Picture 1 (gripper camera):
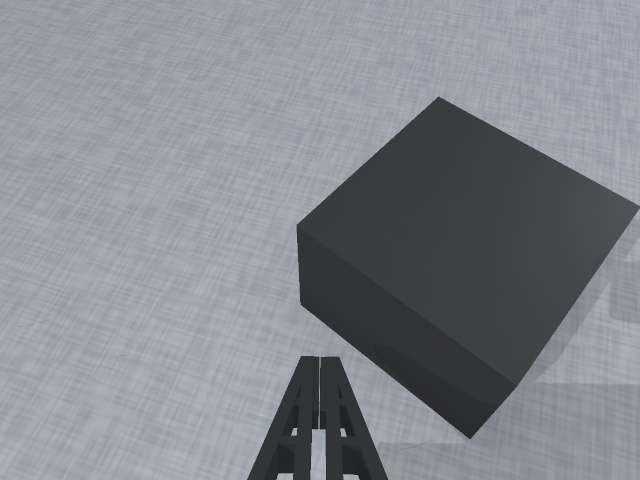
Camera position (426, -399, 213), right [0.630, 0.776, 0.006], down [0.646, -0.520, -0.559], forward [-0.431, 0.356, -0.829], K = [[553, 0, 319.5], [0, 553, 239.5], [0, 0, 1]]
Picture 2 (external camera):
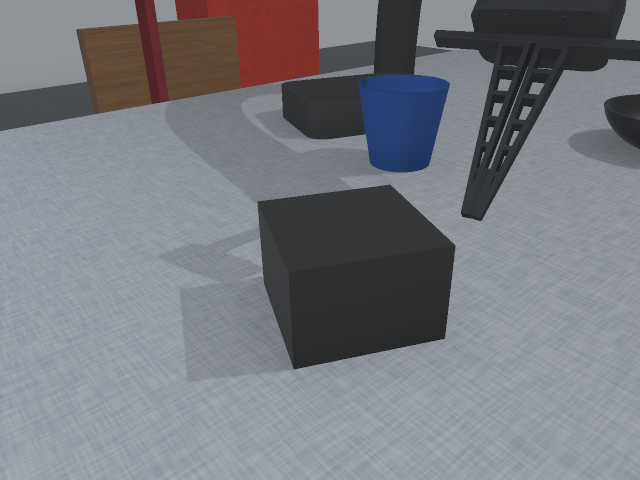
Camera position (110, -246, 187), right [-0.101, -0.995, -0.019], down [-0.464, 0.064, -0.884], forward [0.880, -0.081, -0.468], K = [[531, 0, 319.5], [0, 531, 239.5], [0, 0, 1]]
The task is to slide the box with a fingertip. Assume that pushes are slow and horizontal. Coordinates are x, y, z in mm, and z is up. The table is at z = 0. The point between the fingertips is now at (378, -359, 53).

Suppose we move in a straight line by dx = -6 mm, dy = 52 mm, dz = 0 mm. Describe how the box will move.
It slides along with almost no turn.
